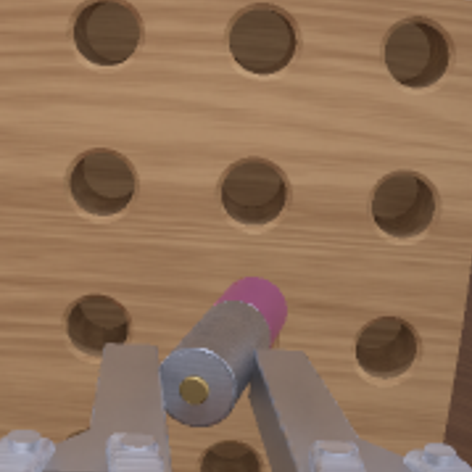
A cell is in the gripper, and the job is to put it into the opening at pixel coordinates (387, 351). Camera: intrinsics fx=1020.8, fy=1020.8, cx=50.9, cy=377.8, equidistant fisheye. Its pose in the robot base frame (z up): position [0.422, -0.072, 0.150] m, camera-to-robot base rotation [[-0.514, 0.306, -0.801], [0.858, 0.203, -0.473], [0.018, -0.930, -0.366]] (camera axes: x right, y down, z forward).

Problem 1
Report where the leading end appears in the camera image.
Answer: [254, 309]

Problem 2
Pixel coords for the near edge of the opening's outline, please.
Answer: [379, 323]

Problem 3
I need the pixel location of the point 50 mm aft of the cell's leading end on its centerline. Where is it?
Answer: [195, 388]

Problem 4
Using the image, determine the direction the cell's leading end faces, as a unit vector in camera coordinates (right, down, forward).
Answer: [0.38, -0.33, 0.87]

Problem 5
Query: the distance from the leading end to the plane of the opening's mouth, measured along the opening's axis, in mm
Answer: 19.6 mm

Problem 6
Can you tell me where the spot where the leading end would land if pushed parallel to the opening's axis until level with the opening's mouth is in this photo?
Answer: [252, 283]

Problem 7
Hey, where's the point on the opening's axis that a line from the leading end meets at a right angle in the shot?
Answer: [399, 382]

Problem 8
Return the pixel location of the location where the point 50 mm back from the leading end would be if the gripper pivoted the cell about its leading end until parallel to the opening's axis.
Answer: [260, 398]

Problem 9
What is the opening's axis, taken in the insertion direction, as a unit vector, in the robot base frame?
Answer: [-0.93, -0.37, 0.00]

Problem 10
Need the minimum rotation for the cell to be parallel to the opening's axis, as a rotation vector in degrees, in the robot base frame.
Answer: [0, 0, 13]

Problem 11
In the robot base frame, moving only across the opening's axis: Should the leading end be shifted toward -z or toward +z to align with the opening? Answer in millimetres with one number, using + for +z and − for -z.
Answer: -13.9

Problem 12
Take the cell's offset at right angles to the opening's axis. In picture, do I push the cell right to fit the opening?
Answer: Yes

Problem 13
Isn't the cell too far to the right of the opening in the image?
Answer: No

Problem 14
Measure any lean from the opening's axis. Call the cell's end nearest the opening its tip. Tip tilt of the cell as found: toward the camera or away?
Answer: As found, the tip is tilted 4.8° away from the camera.

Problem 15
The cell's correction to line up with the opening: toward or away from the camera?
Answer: Away

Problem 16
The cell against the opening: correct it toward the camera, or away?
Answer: away

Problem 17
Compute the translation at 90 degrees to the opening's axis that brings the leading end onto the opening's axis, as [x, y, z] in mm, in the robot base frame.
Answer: [-12.2, 31.0, -13.9]
